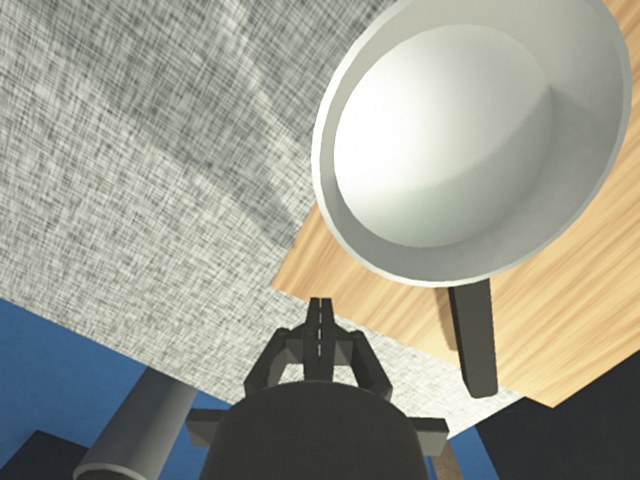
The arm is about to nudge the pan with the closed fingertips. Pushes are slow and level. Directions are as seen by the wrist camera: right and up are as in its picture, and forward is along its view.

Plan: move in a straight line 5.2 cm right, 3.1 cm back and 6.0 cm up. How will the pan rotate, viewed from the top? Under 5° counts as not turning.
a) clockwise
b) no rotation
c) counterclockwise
b
